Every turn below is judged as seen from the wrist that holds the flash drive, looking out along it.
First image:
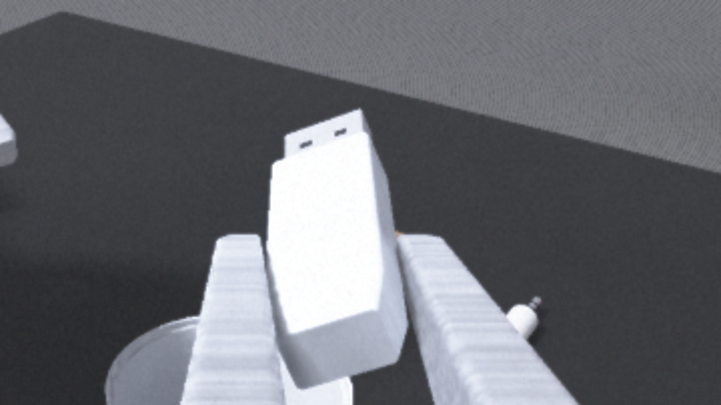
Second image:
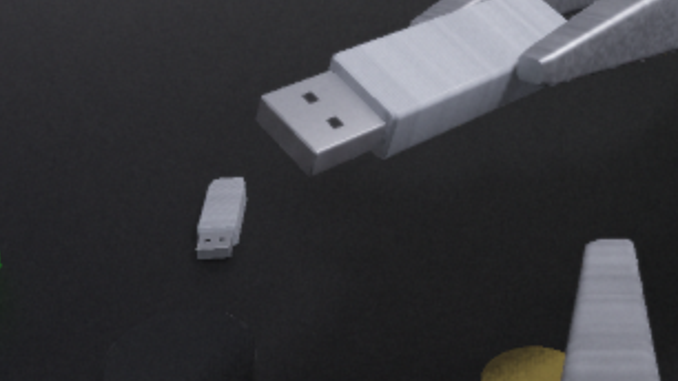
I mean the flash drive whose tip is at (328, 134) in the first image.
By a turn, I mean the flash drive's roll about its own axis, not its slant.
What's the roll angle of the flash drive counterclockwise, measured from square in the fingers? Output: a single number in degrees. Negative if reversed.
24
